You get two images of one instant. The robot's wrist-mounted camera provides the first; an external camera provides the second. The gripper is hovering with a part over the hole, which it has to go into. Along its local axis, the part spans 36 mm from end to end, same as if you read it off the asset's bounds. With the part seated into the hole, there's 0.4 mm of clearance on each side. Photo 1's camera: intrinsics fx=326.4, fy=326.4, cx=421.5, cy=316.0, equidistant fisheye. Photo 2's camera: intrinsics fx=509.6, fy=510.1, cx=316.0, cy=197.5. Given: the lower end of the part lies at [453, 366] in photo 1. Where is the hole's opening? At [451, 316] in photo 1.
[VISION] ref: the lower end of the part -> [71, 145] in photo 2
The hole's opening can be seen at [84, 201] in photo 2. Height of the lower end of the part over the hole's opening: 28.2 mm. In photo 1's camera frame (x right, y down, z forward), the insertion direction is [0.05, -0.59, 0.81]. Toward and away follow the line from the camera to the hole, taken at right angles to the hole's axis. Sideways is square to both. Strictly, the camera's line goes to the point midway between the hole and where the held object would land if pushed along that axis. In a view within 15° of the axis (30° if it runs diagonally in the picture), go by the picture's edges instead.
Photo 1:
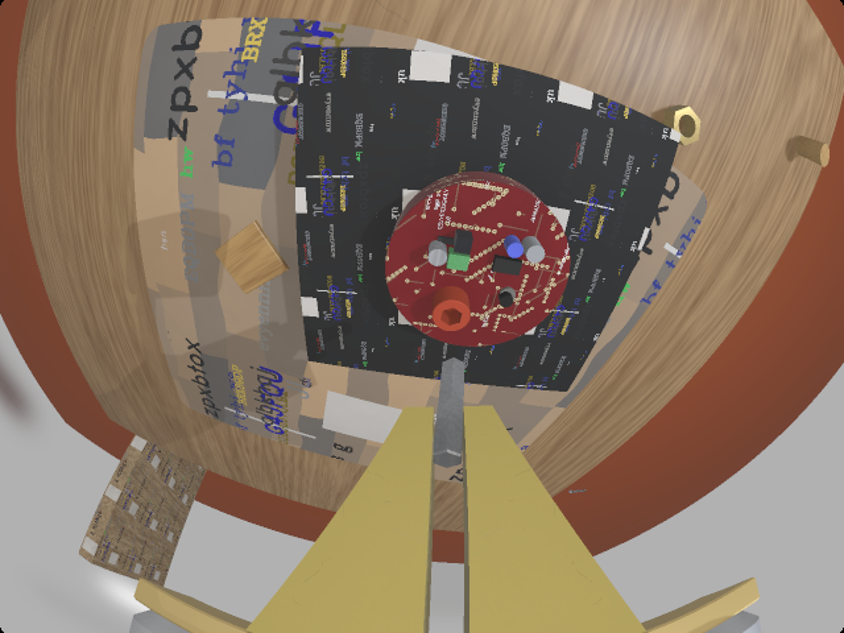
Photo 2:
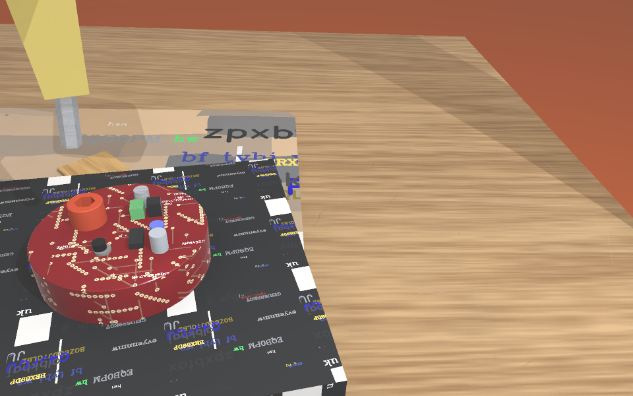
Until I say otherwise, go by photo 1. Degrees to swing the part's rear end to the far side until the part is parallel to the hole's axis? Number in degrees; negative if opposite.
5.9
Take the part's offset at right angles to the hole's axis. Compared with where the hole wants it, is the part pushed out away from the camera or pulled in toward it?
Pulled in
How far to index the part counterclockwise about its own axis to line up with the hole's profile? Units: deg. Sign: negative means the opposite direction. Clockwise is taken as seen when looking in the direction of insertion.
-11.4
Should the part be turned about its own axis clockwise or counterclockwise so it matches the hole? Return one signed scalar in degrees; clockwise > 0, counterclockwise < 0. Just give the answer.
11.4
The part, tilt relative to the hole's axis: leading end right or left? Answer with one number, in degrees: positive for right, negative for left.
3.5
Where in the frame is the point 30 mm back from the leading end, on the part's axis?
[448, 440]
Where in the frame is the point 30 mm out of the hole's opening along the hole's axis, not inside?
[453, 372]
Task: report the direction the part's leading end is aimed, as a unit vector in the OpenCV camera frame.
[0.12, -0.51, 0.85]
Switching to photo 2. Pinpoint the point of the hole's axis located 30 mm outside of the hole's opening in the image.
[68, 142]
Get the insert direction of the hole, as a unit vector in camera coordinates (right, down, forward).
[-0.04, 0.82, 0.57]
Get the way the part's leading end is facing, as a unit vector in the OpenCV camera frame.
[-0.11, 0.87, 0.48]
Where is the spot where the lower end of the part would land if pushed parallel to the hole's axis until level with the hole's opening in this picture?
[86, 201]
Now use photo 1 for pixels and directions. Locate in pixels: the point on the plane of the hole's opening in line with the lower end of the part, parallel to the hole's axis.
[451, 315]
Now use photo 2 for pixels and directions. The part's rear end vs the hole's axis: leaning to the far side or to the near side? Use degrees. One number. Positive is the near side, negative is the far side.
-3.4
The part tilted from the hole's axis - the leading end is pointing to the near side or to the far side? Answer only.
Near side
